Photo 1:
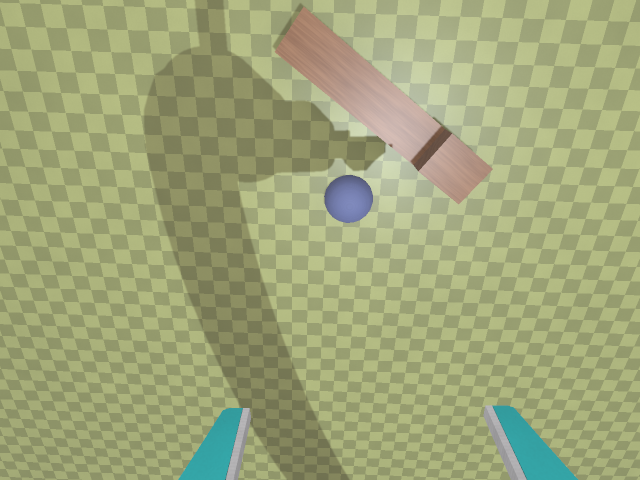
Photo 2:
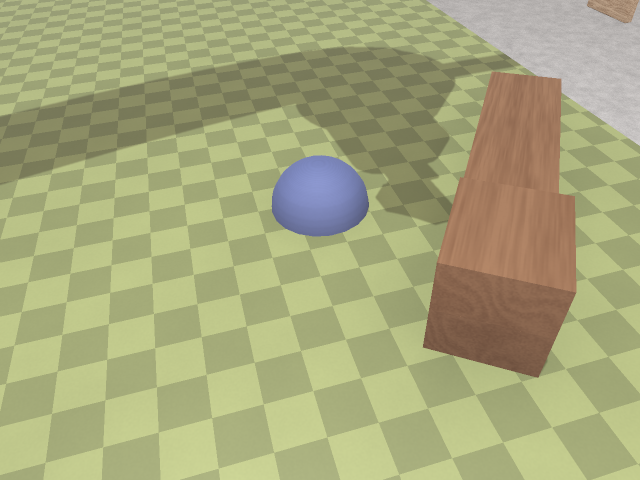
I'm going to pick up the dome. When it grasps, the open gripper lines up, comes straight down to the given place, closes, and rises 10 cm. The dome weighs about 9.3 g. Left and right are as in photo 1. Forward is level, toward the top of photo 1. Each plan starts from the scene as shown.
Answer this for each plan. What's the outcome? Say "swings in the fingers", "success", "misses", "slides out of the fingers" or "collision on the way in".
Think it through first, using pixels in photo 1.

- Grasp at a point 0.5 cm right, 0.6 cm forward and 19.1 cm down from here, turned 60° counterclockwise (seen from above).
Open fingertips: (327, 246) and (378, 160)
Their height above the table: 1.4 cm
Way in: clear.
The fingers overlap it by 0.6 cm from their tips.
They meet a corner or a slope.
That's too steep for friction to hold.
Answer: slides out of the fingers

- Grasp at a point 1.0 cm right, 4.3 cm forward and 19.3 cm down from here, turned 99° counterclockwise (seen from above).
Open fingertips: (351, 101) and (367, 207)
Their height above the table: 1.1 cm
Way in: a finger hits the stepped block at (348, 100).
Answer: collision on the way in
